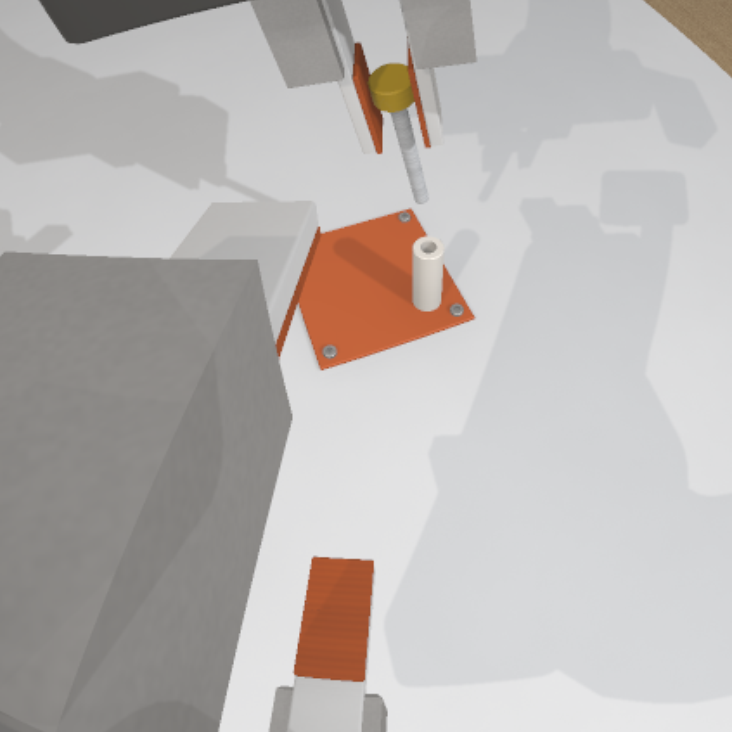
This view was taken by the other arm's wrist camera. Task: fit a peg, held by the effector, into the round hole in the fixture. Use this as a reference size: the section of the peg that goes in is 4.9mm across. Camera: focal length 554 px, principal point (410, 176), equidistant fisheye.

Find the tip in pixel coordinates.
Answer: (421, 198)
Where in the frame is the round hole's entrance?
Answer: (428, 247)
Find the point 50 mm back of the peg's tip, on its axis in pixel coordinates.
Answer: (394, 93)
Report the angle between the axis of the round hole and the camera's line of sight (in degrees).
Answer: 41.6°
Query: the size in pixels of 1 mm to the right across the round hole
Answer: 2.8
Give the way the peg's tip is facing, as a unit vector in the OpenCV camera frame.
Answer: [0.16, 0.59, 0.79]
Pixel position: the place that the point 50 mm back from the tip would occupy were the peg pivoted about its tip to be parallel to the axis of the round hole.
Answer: (423, 68)
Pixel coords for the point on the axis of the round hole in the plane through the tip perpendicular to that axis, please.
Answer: (429, 203)
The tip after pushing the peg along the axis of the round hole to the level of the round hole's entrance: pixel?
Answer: (420, 242)
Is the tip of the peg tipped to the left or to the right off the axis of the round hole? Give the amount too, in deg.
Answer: Right, 8.6°
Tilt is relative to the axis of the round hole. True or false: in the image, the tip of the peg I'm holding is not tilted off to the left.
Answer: True
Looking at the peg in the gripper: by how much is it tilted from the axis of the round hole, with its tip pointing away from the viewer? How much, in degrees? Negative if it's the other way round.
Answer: 12.4
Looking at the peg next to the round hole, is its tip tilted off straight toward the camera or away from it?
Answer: Its tip is tilted off away from the camera.
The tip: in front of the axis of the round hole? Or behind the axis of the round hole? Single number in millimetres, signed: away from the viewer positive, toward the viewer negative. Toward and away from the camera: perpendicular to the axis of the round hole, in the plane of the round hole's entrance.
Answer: 2
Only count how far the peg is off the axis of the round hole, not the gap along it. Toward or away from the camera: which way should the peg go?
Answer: Toward the camera
